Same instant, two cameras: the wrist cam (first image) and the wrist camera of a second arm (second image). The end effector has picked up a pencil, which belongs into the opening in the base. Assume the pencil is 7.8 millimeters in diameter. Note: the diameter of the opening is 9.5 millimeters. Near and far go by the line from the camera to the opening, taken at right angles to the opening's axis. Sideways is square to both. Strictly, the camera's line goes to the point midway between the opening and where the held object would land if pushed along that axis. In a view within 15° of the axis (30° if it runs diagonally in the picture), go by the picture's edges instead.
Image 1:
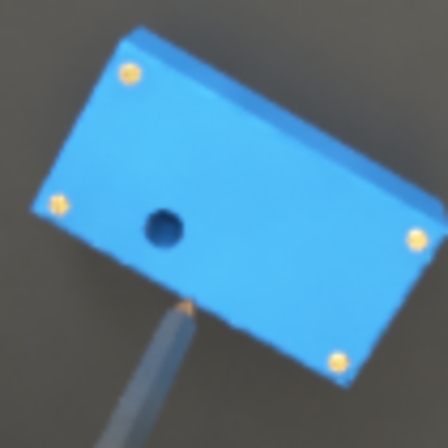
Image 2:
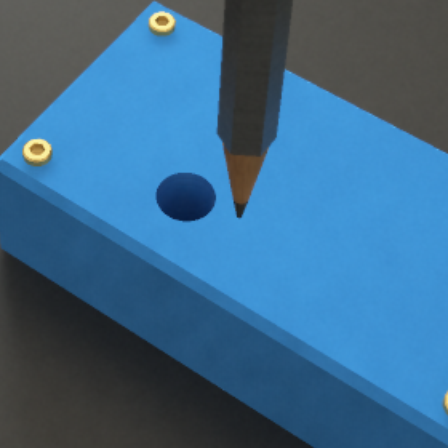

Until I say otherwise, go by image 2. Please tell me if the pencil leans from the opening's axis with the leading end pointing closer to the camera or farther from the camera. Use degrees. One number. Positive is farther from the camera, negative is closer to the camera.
-1
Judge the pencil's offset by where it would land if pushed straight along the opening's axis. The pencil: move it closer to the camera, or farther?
Farther
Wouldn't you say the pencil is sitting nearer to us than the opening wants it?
Yes
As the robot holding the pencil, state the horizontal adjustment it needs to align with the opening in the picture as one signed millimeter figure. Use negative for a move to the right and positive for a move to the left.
+8.3 mm
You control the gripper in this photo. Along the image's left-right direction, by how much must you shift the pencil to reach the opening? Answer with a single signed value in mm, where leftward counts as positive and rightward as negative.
+8.3 mm
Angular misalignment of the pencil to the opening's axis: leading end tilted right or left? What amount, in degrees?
2 degrees right
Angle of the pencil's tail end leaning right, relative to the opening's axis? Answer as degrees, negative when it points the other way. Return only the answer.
-2
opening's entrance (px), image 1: (163, 229)
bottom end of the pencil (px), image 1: (191, 298)
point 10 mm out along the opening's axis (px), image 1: (157, 242)
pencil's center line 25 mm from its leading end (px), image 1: (172, 337)
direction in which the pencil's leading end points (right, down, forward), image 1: [0.00, -0.27, 0.96]
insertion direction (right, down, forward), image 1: [-0.03, -0.29, 0.96]
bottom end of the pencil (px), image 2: (239, 215)
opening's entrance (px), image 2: (185, 196)
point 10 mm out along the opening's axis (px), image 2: (189, 158)
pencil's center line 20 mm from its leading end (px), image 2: (247, 126)
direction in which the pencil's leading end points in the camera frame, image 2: [0.00, 0.64, 0.77]
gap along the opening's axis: 0.0132 m
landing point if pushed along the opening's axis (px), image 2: (232, 265)
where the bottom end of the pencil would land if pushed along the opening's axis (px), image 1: (198, 279)
